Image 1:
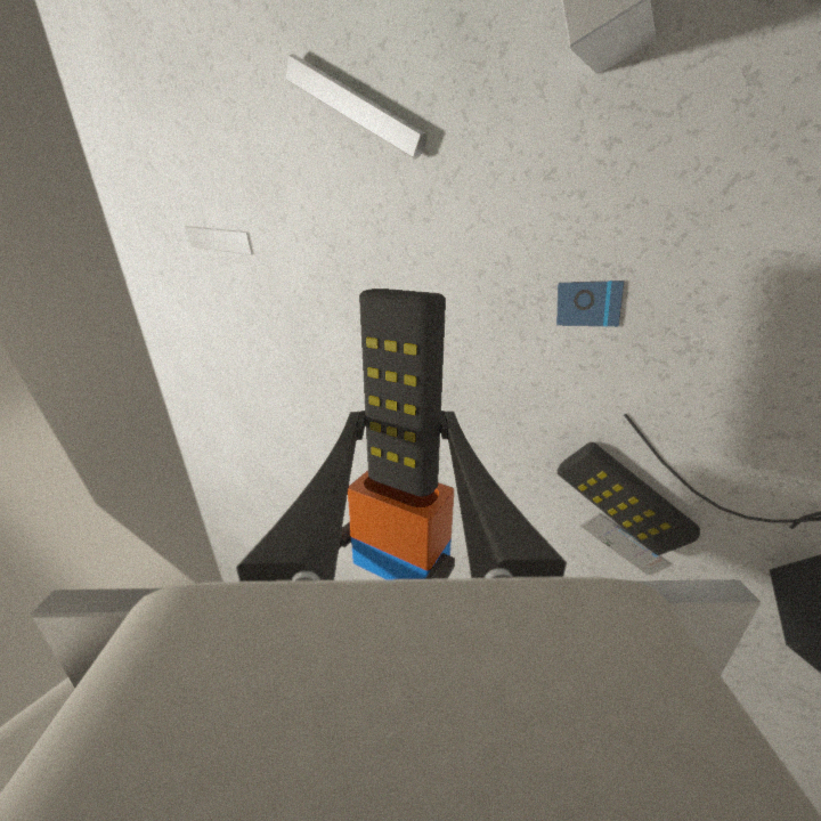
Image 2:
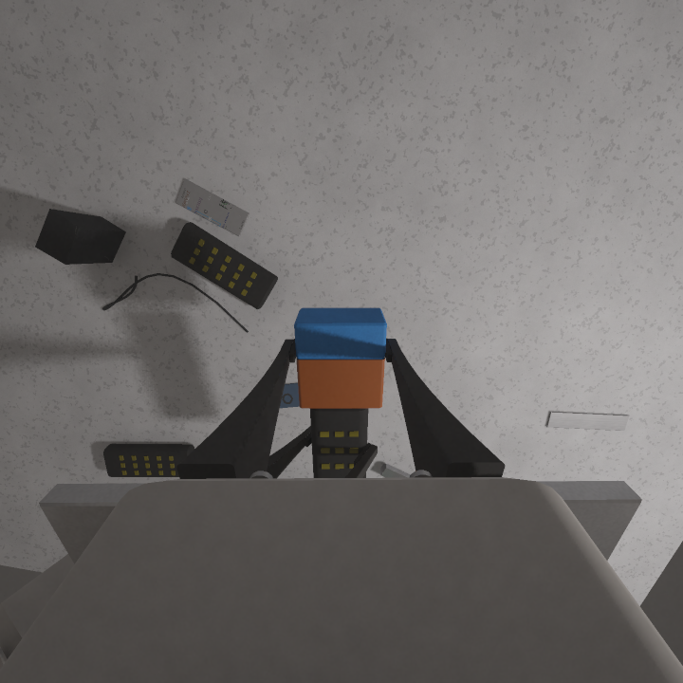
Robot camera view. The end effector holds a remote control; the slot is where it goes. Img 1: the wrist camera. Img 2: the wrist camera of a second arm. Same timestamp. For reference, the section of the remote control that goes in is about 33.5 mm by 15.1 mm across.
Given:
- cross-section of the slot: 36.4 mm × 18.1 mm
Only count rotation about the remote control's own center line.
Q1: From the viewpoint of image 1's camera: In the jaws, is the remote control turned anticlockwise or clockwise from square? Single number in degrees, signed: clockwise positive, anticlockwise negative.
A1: 31.0
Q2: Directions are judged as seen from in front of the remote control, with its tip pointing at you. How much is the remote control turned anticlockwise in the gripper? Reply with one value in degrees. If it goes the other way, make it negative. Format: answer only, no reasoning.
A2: 31.0
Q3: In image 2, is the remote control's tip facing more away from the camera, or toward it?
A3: Toward
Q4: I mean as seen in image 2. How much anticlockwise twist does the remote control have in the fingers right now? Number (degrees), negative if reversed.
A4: 31.0
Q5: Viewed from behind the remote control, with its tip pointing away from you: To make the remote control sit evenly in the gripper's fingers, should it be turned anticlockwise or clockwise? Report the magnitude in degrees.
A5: 31.0 degrees anticlockwise
